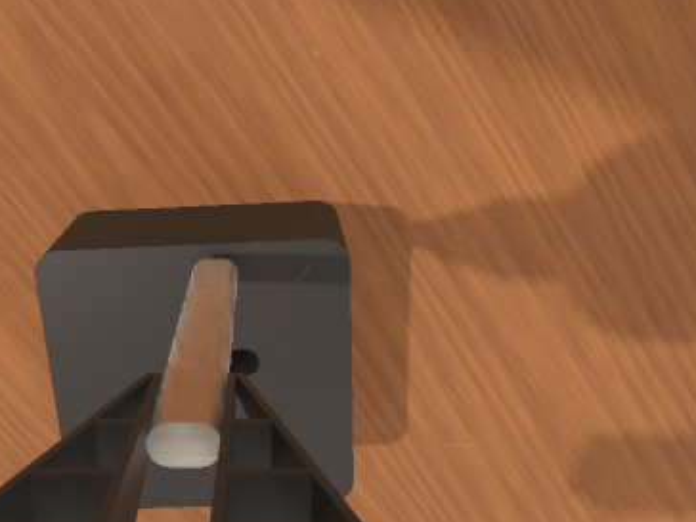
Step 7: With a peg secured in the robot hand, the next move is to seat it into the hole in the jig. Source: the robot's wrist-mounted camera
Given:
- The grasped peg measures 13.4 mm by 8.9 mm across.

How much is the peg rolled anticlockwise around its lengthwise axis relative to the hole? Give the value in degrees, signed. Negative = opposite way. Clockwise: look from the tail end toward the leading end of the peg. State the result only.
-3

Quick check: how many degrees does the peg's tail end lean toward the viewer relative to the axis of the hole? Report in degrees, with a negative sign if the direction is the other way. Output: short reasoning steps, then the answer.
If it were straight, the peg would be seen about 21° from end-on
It's seen about 19° from end-on
Its tail end leans 21 - 19 = 2° toward the viewer, so its leading end points away from the viewer
So: 2

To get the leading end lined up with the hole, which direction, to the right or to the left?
right

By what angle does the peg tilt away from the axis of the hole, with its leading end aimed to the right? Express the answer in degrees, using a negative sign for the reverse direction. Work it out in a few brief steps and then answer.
Leading end at (215, 273)
50 mm back along its center line: (202, 341)
If it were straight, that would be at (199, 349)
The difference has a component of 2.7 px to the right
At about 4.32 px/mm, that's 2.7 / 4.32 = 0.6 mm
Its tail end leans asin(0.6 / 50) = 1° that way, so its leading end points to the left
So: -1

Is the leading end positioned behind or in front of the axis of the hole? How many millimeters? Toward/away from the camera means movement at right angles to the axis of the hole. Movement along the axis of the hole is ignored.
in front, 31.6 mm

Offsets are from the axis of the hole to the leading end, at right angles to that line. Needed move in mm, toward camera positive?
-31.6 mm
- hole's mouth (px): (237, 363)
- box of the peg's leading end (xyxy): [192, 259, 237, 287]
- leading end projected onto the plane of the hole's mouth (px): (216, 265)
